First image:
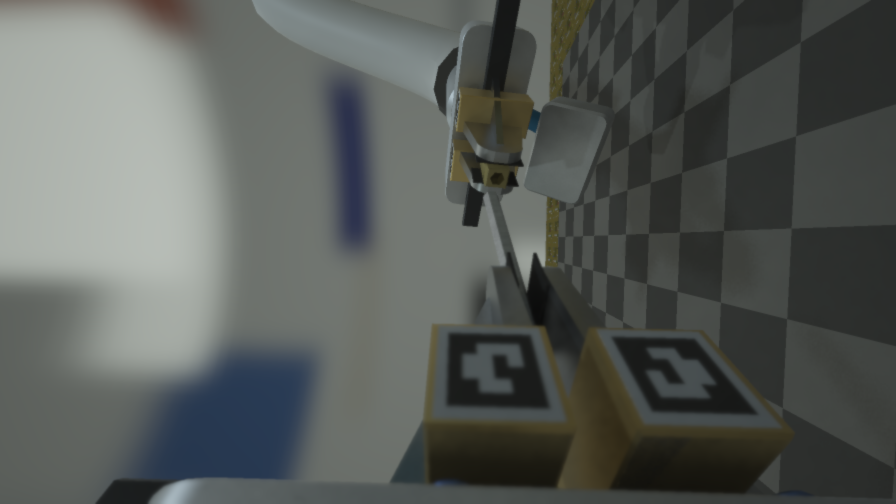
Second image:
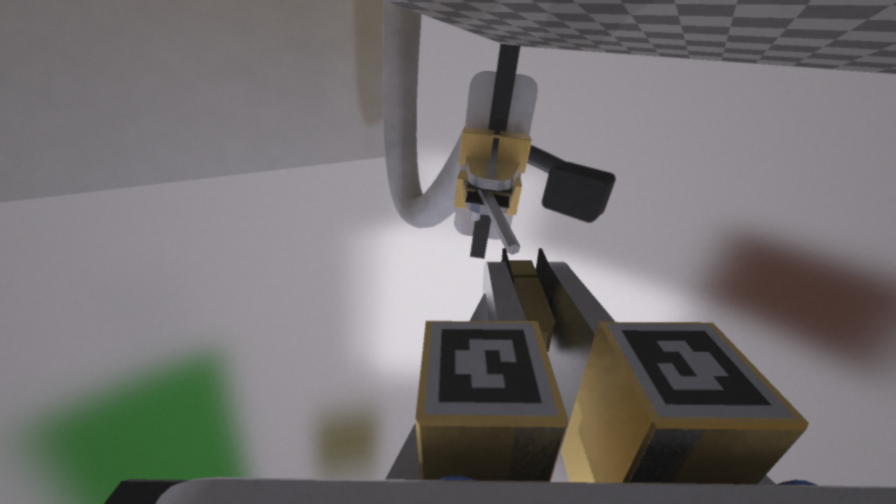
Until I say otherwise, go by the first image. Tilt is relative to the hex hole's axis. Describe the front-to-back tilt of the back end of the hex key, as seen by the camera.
Leaning away from the camera
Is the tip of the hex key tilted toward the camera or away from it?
toward
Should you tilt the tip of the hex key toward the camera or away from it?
away
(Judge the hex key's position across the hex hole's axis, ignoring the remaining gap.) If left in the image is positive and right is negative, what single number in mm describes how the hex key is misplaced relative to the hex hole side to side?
+4 mm
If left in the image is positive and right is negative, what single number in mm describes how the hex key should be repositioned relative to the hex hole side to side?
-4 mm
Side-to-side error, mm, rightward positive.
-4 mm
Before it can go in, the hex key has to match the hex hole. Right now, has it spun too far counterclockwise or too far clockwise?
counterclockwise
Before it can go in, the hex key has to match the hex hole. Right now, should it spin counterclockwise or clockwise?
clockwise
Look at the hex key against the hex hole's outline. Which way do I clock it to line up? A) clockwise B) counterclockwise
A
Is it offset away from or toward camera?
Toward
